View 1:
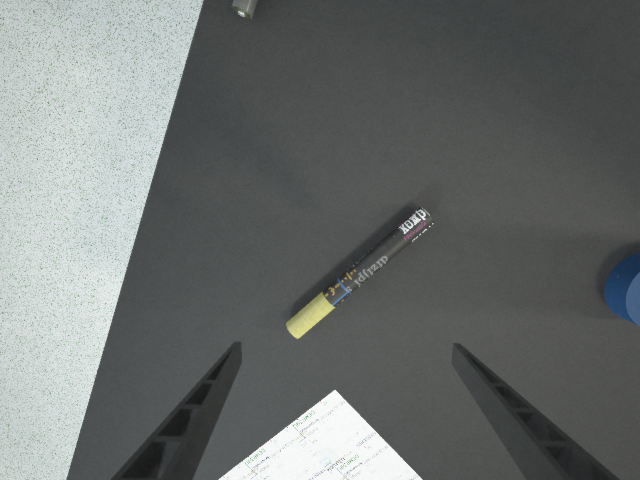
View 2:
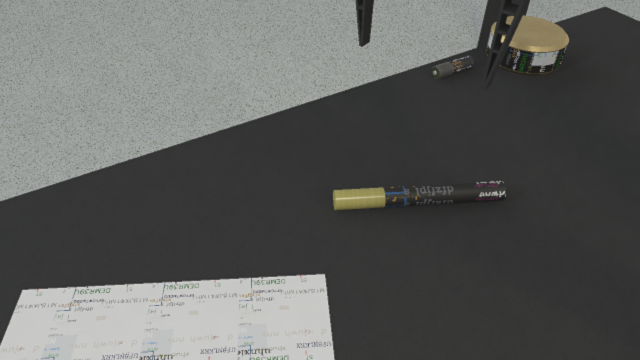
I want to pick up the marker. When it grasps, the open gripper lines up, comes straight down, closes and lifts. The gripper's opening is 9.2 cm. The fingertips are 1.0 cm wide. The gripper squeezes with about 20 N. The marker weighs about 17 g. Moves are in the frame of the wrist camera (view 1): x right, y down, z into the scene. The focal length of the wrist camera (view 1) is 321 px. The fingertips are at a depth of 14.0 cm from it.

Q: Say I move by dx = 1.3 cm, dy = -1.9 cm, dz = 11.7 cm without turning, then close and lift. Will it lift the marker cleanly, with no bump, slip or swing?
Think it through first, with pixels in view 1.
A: Open fingertips: [293, 277] and [408, 278]
Their height above the table: 0.4 cm
Way in: clear.
The fingers overlap it by 1.2 cm from their tips.
Width at the pads: 3.3 cm
Once gripped, the pads press on it head-on.
Weight: about 17 g
Center of mass: [357, 275], 0.6 cm horizontally from the middle of where it's gripped
The pads can hold that.
Answer: Yes.
